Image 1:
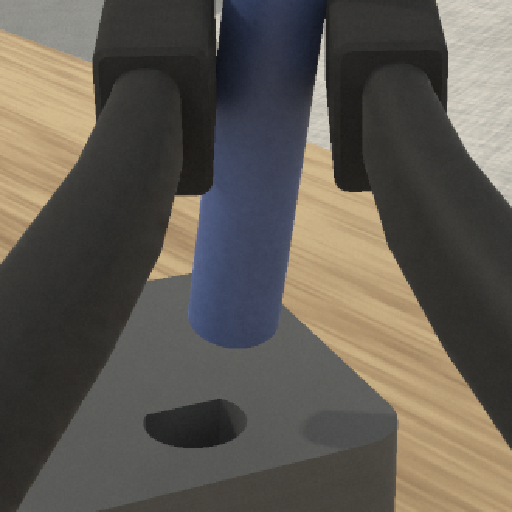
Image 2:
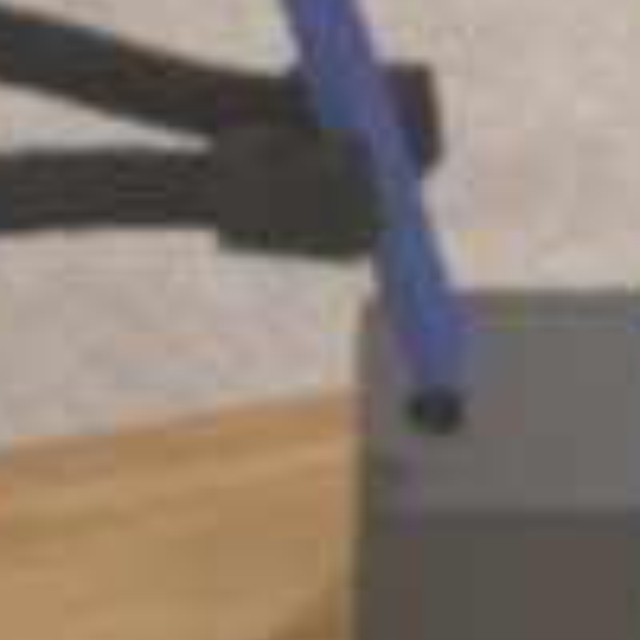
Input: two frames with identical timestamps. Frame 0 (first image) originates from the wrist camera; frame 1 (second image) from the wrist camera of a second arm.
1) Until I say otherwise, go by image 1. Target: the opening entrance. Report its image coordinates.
[195, 421]
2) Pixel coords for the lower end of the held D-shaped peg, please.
[233, 316]
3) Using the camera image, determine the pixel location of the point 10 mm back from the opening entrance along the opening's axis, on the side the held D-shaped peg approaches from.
[195, 321]
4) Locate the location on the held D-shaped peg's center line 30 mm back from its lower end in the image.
[269, 39]
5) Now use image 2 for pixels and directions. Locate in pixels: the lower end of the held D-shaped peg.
[442, 366]
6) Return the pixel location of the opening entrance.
[440, 409]
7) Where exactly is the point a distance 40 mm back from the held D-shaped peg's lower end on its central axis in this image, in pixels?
[349, 90]
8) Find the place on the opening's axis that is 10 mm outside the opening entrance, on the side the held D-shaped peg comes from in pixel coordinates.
[443, 346]
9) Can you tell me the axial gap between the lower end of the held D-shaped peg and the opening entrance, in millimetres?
9.9 mm
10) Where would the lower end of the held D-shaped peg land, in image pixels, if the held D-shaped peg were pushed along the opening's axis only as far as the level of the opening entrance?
[439, 429]
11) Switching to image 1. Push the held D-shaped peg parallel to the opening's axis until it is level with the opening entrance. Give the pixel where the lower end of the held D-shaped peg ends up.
[232, 414]
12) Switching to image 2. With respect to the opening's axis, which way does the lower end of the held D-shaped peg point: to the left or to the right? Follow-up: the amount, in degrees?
Right, 17°
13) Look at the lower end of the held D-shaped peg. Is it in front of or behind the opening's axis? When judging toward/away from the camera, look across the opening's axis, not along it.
In front
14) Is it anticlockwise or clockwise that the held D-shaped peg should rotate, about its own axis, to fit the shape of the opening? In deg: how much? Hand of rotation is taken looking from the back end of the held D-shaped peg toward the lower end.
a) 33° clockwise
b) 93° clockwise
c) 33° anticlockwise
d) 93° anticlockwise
c
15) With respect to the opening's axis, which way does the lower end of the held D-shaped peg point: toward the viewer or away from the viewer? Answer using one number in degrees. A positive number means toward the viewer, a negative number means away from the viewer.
0
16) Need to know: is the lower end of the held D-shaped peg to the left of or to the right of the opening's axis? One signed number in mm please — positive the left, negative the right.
0.0
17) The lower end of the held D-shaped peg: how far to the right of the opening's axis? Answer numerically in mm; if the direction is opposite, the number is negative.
0.0
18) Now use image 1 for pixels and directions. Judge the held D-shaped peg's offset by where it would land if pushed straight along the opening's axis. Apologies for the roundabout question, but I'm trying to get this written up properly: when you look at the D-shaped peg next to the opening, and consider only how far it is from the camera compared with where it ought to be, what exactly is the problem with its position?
It's too far from the camera
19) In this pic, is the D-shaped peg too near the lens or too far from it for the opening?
Too far
